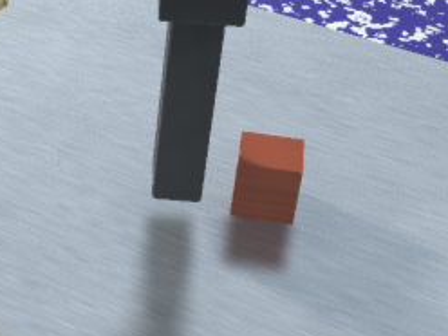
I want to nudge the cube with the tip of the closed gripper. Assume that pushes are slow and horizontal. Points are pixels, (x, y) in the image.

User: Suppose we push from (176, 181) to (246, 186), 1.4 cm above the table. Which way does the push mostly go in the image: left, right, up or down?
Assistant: right

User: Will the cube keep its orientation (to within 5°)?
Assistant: No
